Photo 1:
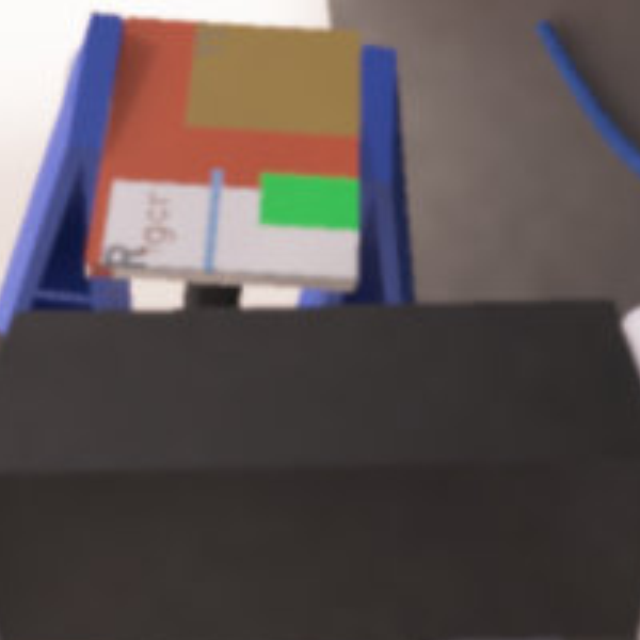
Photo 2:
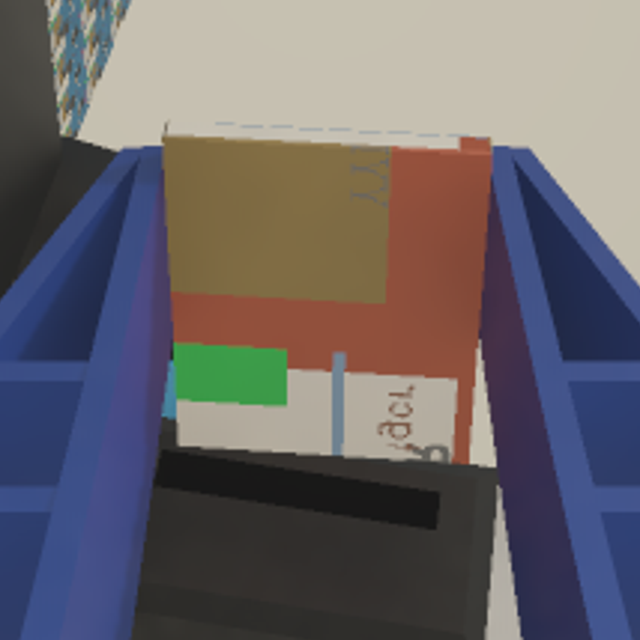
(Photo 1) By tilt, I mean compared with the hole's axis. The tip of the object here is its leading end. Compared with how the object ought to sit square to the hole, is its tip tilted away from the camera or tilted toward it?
Away from the camera
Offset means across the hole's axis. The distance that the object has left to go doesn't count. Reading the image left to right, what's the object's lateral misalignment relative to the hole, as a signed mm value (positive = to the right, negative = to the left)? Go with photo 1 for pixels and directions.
-2 mm
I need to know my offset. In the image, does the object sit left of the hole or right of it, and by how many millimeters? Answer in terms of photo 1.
Left of it, 2 mm
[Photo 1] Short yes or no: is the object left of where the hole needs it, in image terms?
Yes
